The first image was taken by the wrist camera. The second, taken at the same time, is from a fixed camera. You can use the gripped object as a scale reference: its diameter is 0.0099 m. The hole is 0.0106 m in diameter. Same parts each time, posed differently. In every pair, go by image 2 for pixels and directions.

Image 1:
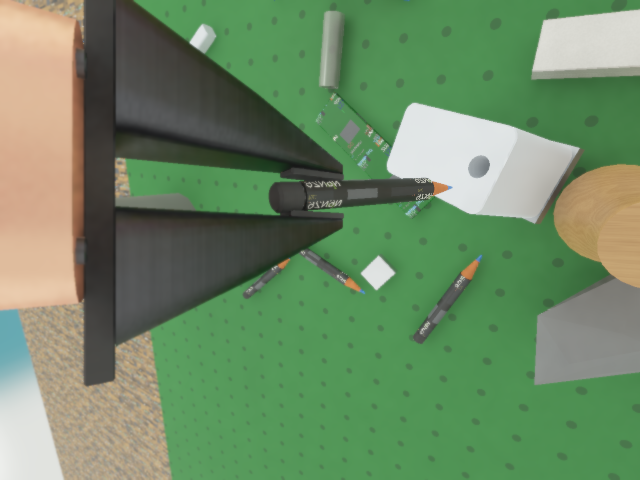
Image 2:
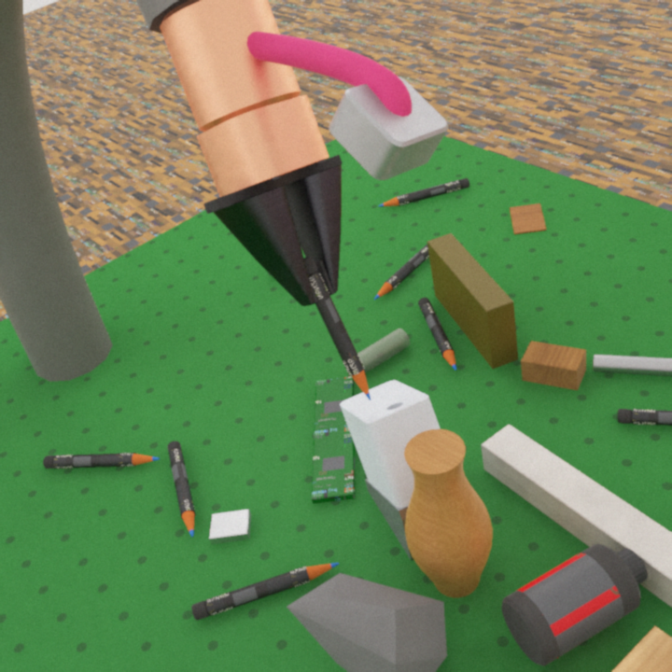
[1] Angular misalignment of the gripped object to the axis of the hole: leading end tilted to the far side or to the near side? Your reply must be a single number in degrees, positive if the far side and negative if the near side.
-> 6

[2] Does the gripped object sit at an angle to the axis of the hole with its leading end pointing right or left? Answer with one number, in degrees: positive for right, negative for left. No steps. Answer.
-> 5
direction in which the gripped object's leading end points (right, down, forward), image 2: [0.41, 0.87, 0.27]
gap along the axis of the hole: 8.5 mm

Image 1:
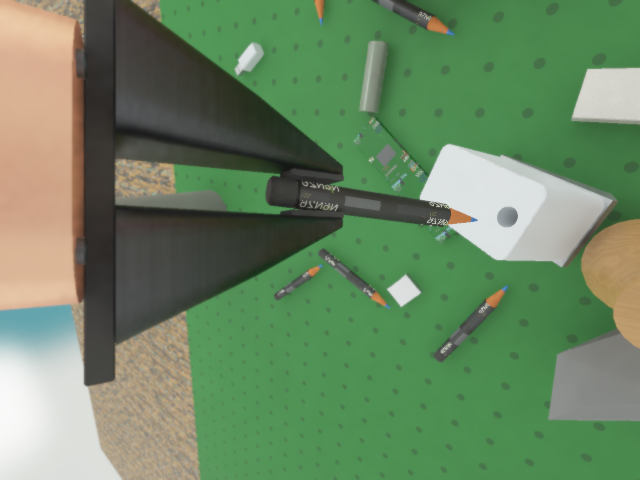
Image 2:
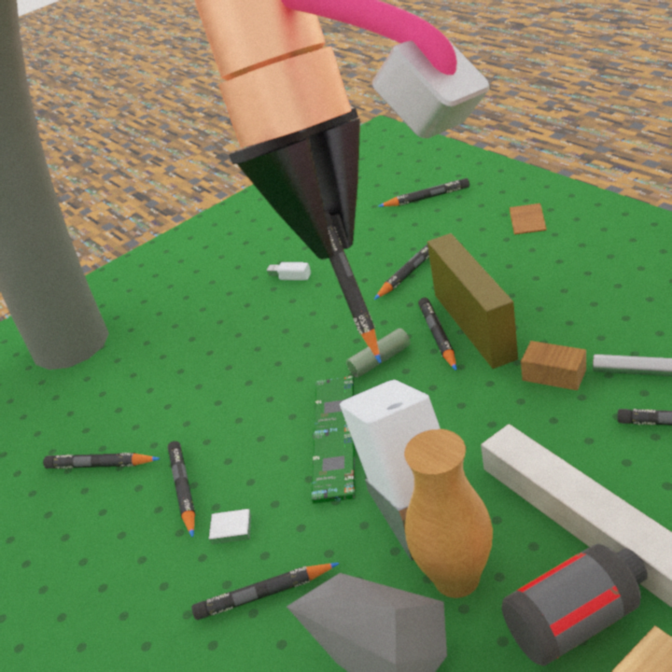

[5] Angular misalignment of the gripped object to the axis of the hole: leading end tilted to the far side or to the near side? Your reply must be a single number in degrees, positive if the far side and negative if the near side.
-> -5

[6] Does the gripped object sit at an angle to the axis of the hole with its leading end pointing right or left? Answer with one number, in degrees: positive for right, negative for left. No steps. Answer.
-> 2
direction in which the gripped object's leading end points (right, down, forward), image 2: [0.38, 0.92, 0.08]
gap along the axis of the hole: 29.2 mm

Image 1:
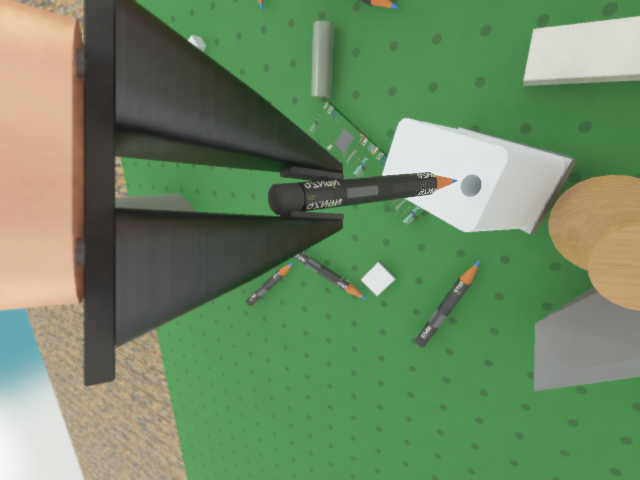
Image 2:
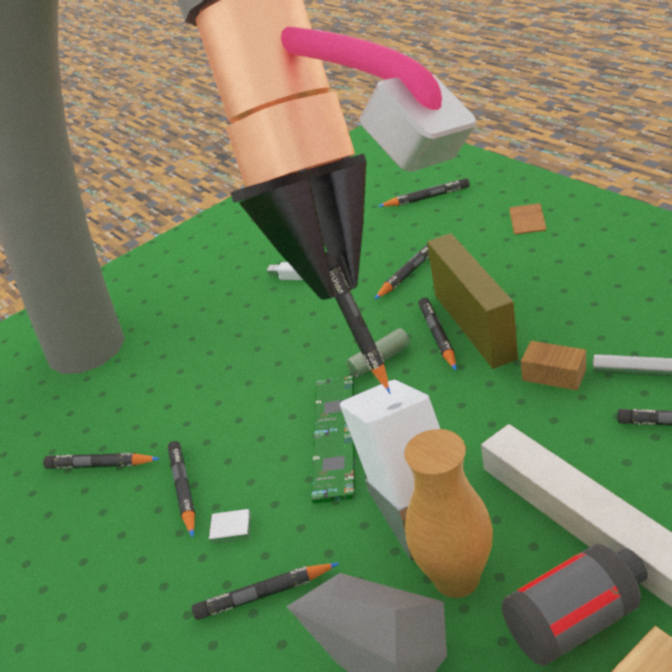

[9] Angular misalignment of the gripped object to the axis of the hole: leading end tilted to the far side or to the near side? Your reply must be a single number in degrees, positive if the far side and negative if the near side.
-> 4

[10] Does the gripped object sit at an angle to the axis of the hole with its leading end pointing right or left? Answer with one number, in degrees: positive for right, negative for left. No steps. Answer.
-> 5
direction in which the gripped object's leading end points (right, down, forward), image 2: [0.43, 0.87, 0.23]
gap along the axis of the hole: 6.6 mm

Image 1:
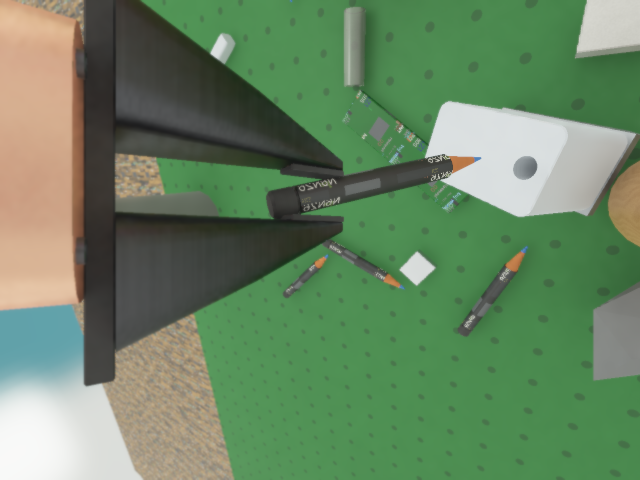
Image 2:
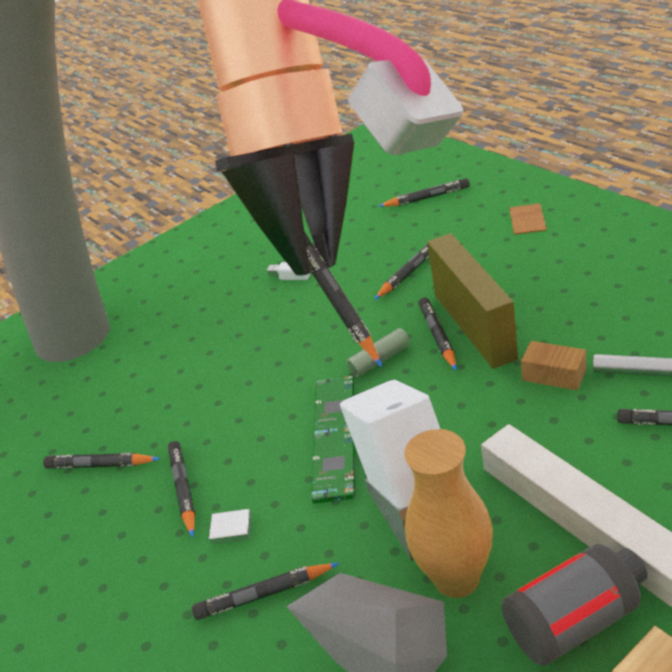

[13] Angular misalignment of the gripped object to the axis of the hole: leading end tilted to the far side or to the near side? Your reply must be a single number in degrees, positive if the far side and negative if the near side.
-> 0

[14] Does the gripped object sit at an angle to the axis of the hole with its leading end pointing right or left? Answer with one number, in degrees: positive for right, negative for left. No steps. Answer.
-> 12
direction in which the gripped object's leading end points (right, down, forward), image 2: [0.54, 0.83, 0.17]
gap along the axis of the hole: 24.2 mm
